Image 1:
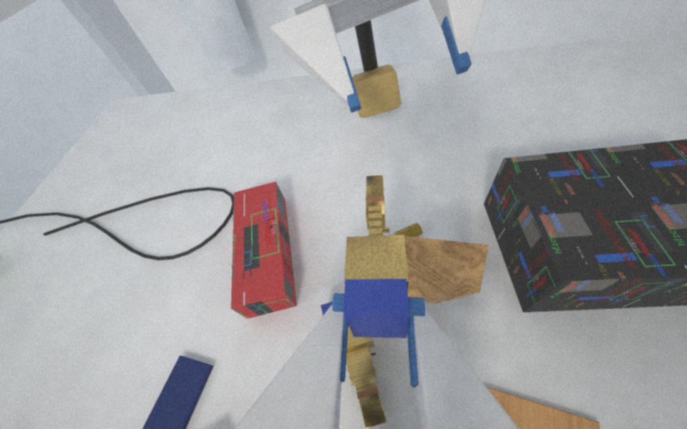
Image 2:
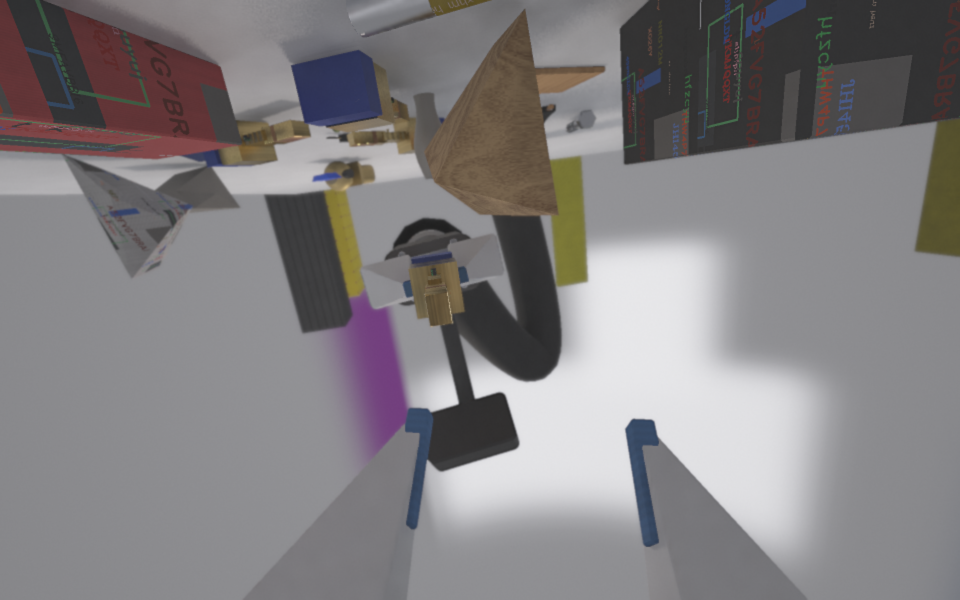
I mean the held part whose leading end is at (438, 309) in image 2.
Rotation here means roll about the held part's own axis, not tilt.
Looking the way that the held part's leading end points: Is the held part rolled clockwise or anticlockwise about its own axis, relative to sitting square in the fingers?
anticlockwise

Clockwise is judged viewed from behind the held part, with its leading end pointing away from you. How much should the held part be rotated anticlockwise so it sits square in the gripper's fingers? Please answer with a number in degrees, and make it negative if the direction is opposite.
-6

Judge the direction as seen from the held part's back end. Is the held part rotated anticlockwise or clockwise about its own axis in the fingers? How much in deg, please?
anticlockwise, 6°
